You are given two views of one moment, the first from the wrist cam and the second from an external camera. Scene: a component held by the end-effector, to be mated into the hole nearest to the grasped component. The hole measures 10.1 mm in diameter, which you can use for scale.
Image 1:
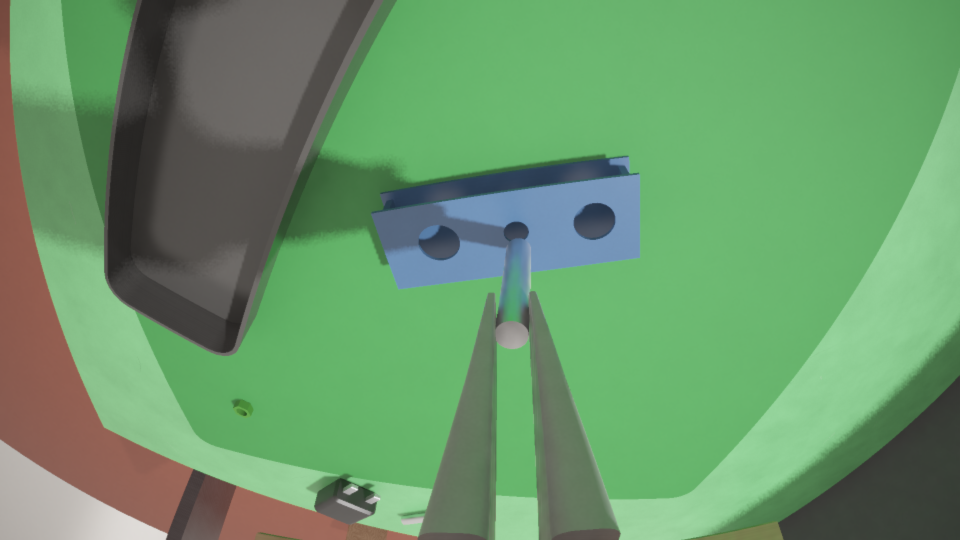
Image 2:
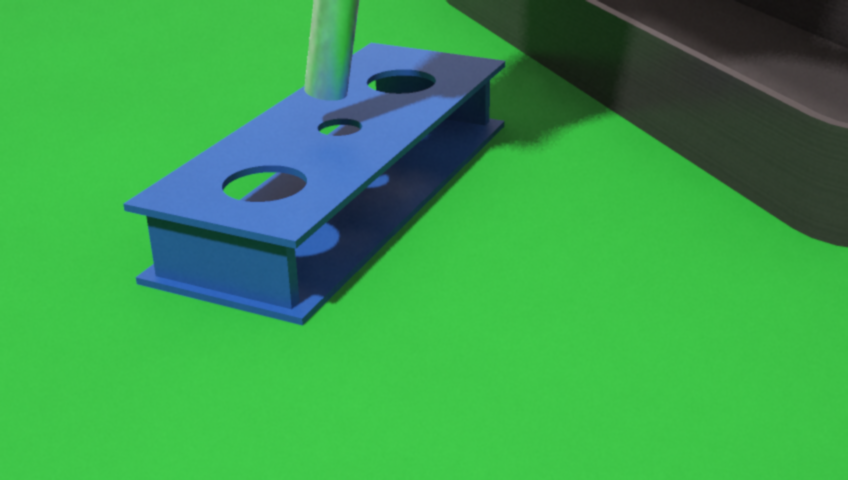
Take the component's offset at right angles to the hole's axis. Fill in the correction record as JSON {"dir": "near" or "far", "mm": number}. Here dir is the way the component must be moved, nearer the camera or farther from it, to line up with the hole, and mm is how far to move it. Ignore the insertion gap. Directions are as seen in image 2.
{"dir": "near", "mm": 1.2}
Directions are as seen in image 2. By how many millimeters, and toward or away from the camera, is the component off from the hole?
1.2 mm away from the camera.
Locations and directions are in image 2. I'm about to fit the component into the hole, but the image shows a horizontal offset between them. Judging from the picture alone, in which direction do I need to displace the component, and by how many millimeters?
Right, 2.6 mm.
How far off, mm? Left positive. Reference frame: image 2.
2.6 mm
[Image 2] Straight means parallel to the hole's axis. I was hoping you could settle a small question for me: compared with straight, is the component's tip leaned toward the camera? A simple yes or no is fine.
No
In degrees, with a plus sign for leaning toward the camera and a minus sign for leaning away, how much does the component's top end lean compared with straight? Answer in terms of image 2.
+3°
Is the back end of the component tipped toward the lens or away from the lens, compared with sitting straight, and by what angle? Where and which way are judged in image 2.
Toward the lens, 3°
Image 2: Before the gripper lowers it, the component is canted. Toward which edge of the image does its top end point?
Right
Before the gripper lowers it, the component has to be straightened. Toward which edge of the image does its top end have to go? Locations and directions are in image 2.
Left
